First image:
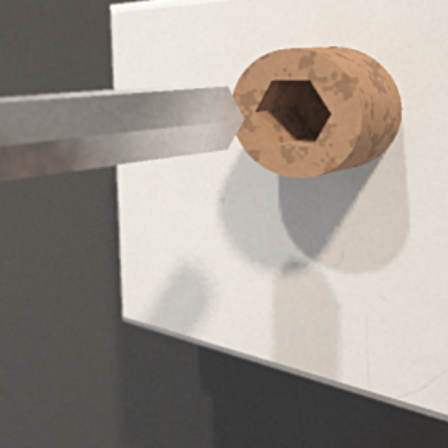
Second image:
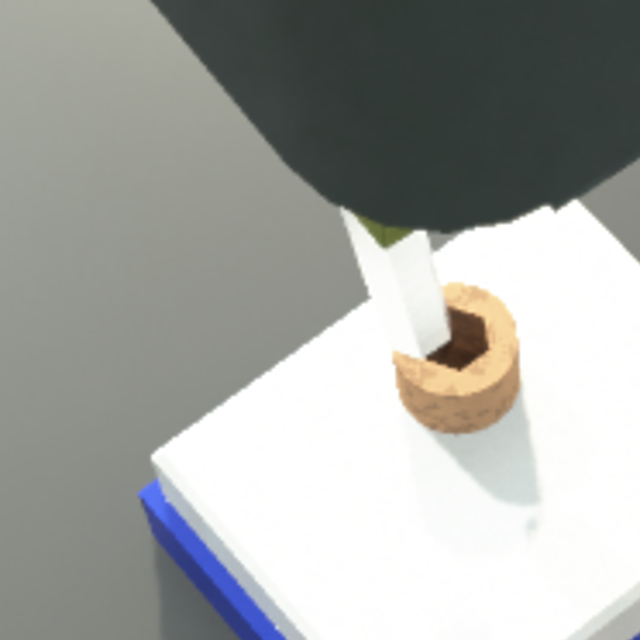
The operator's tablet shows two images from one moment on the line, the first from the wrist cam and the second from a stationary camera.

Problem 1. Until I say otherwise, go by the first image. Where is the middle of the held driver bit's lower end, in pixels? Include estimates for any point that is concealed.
(214, 116)
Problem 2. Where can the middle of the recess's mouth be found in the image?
(291, 113)
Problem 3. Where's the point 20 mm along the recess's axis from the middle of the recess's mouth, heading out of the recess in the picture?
(205, 124)
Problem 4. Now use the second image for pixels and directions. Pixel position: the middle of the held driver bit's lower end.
(418, 328)
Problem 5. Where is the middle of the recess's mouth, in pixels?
(454, 338)
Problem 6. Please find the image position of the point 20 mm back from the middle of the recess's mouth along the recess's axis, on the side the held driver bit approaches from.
(447, 264)
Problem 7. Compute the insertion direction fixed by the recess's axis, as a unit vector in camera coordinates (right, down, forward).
[0.01, 0.40, 0.92]
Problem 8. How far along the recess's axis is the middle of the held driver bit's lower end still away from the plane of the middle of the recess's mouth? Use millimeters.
9.1 mm
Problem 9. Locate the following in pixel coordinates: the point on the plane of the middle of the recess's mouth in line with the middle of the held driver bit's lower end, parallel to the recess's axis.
(422, 361)
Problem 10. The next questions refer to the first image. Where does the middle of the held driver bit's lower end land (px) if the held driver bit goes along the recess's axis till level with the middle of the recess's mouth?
(252, 111)
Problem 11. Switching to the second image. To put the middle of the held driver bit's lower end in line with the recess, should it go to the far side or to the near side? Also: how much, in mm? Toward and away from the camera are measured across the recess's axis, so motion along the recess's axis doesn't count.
Far side, 2.9 mm
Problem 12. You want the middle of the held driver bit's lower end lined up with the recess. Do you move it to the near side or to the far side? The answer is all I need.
Far side
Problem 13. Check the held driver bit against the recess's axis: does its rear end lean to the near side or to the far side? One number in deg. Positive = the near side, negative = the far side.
3
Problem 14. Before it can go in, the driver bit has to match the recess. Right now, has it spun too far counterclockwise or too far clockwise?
clockwise
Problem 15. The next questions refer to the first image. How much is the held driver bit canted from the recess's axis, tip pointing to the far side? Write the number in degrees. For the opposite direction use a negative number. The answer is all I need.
-5
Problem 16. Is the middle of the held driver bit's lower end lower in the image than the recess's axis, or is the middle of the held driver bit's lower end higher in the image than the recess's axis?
Higher
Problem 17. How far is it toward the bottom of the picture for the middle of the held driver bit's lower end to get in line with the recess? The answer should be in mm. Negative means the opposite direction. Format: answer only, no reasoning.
0.9
